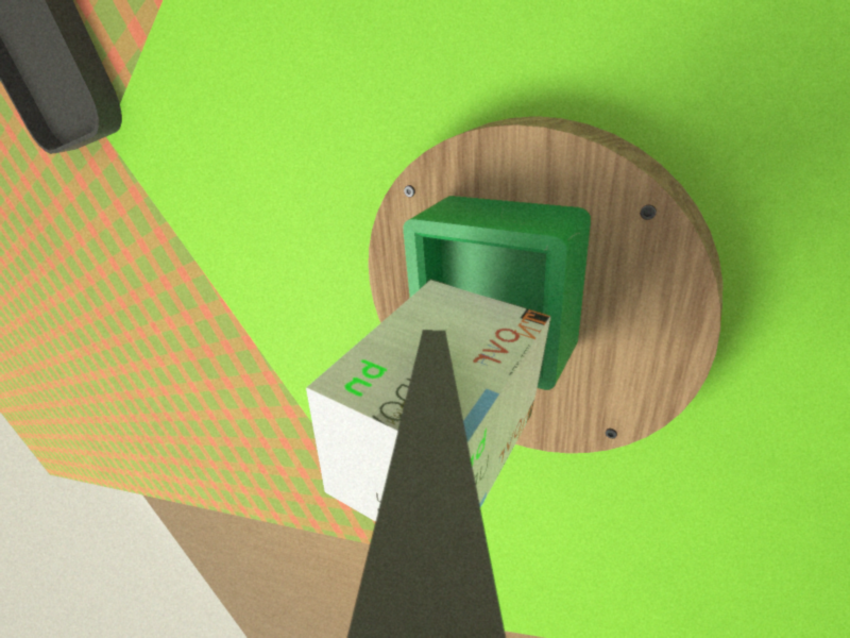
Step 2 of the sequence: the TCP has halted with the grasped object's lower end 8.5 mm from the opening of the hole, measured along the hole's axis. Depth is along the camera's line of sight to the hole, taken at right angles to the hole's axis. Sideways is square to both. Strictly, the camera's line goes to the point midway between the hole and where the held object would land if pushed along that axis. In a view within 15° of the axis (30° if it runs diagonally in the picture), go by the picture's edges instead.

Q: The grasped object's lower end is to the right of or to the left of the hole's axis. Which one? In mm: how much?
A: Right, 10.4 mm
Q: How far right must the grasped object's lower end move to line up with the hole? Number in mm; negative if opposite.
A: -10.4
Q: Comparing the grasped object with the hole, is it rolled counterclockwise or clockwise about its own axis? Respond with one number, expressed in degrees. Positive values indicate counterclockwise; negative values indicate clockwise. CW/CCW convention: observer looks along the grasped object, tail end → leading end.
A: -6
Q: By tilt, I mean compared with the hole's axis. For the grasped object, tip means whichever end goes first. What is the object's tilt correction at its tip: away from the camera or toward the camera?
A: The tip needs 2° away from the camera.
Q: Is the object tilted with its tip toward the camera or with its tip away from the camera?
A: It's tilted 2° with its tip toward the camera.
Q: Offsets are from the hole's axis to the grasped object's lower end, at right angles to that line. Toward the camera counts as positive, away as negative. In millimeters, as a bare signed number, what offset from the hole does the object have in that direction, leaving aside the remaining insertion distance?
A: -6.4
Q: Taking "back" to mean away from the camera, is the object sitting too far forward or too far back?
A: too far back
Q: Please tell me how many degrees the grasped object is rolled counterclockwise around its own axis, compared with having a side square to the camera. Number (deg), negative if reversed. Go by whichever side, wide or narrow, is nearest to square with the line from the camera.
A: 25
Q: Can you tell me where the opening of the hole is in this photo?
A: [478, 306]
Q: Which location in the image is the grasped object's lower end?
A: [482, 348]
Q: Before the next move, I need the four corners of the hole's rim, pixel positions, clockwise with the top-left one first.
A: [419, 238], [544, 256], [537, 373], [428, 344]
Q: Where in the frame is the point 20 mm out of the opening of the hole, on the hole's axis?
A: [452, 334]
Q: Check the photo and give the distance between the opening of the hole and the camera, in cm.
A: 16.6 cm
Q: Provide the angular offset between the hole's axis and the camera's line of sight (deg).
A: 38 degrees
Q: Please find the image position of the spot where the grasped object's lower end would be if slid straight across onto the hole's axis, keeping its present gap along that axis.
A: [468, 317]
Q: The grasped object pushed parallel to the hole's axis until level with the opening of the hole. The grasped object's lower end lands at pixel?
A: [492, 336]
